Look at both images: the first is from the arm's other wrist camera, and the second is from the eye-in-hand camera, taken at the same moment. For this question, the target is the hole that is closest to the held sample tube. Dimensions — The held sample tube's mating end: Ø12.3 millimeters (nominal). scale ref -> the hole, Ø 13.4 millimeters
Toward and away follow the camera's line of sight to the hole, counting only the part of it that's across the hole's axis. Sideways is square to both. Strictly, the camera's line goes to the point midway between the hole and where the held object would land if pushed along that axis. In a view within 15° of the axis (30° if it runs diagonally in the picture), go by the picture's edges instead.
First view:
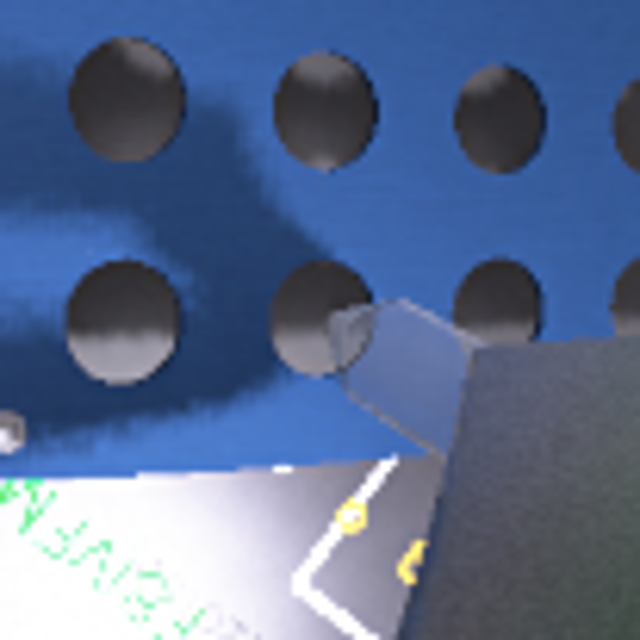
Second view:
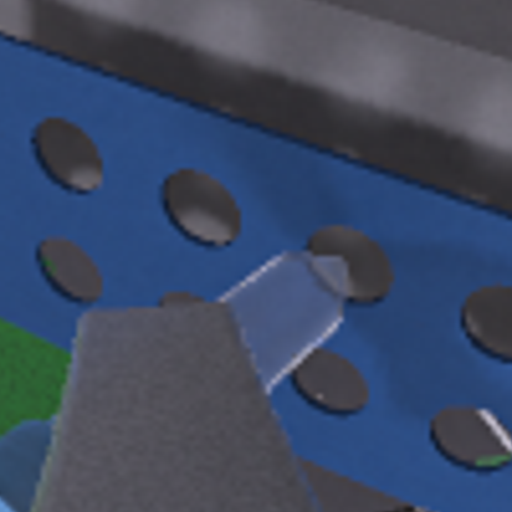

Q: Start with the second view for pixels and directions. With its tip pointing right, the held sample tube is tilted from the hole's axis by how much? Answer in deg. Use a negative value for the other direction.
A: 8

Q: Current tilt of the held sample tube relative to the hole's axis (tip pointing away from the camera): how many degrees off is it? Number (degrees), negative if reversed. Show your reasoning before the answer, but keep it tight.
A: Tip at (337, 266)
20 mm back along its center line: (266, 325)
If it were straight, that would be at (272, 354)
The difference has a component of 18.0 px towards the camera
At about 5.32 px/mm, that's 18.0 / 5.32 = 3.4 mm
Its rear end leans asin(3.4 / 20) = 10° that way, so its tip points away from the camera
Answer: 10

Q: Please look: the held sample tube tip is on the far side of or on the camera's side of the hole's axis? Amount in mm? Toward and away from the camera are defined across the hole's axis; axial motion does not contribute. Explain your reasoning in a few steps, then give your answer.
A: The second view: tip at (337, 266), hole at (348, 266)
The first view: tip at (337, 324), hole at (323, 318)
Let g be the gap along the axis, d the offset away from the second view's camera, and s the offset to the right in the second view
s ≈ -1.2 mm
In the second view it looks 0.8 mm out along the axis: 0.69 g + 0.73 d = 0.8
In the first view it looks 0.3 mm across the axis (down is positive): -0.99 d - 0.12 s = 0.3
Solving: g = 1.3 mm, d = -0.2 mm
Answer: Camera's side, 0.2 mm
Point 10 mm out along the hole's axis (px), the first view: (362, 327)
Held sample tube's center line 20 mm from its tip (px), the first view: (433, 382)
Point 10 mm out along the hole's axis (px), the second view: (318, 308)
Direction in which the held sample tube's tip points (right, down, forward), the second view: [0.53, -0.21, 0.82]
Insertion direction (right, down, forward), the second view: [0.49, -0.42, 0.76]
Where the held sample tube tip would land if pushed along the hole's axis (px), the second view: (341, 260)
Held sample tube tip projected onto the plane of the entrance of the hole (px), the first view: (332, 323)

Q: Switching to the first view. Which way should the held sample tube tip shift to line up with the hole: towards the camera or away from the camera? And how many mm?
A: Towards, 1.2 mm

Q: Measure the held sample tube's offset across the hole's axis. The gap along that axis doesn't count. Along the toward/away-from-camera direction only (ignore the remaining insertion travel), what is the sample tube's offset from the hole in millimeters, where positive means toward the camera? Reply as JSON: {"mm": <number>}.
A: {"mm": -1.2}
